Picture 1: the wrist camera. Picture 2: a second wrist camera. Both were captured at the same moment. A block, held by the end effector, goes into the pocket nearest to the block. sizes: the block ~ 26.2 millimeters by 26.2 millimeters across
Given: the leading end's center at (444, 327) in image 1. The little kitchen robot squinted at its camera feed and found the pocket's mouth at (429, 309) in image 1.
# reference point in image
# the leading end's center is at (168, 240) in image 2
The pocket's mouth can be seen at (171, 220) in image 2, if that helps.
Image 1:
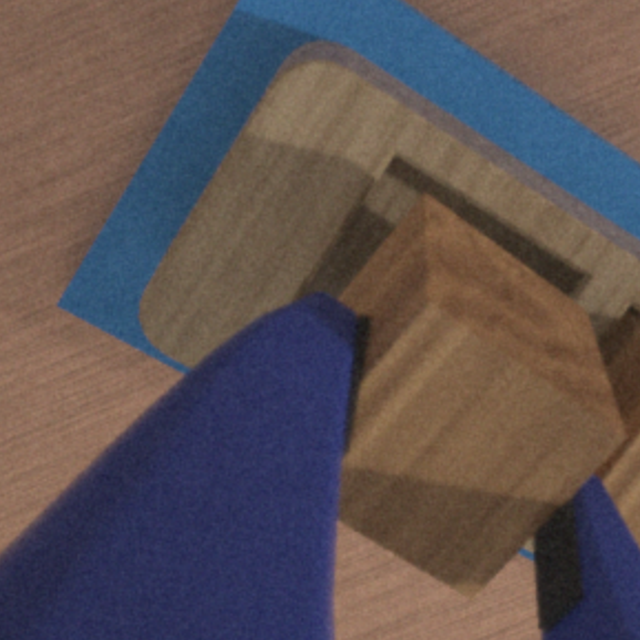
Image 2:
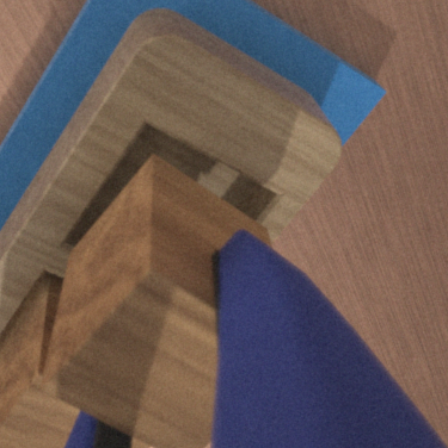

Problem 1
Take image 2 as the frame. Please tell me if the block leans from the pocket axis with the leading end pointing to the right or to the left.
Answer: Right
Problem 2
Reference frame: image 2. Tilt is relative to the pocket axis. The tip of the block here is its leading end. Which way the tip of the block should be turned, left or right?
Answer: It should be turned to the left.
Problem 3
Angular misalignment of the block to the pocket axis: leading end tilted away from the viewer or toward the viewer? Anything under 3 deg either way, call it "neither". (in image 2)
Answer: neither
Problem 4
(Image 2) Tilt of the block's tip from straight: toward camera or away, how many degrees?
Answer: Away, 2°
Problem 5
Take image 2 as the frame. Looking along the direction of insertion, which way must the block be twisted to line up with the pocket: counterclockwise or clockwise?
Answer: counterclockwise
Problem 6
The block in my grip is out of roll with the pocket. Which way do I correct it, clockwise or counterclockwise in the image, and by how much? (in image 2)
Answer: Counterclockwise, by 4°.
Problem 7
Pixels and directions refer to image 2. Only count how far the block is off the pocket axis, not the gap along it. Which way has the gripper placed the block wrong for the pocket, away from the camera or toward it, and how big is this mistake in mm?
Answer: Away from the camera, 2 mm.
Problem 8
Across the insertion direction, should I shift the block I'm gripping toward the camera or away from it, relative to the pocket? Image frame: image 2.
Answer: I should shift it toward the camera.
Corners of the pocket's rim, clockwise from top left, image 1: (394, 155), (585, 277), (461, 448), (271, 341)
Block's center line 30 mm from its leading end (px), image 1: (450, 446)
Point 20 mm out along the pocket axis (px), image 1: (435, 368)
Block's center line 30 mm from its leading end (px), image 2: (169, 359)
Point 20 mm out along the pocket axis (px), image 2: (182, 289)
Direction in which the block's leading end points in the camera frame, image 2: [-0.02, -0.42, 0.91]
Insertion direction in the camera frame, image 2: [-0.09, -0.43, 0.90]
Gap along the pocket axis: 4 mm
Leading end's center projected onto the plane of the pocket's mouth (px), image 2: (166, 228)
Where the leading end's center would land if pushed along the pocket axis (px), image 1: (442, 316)
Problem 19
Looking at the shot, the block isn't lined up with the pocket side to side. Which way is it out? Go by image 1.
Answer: Right
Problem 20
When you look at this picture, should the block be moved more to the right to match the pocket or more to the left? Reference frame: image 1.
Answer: left
